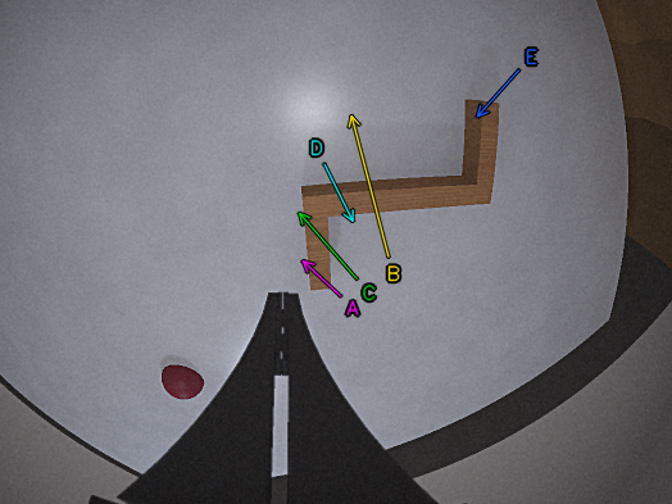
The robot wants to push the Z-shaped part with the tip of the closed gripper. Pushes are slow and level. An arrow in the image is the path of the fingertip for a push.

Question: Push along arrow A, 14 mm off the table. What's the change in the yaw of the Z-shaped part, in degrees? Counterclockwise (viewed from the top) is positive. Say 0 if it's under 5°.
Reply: -14
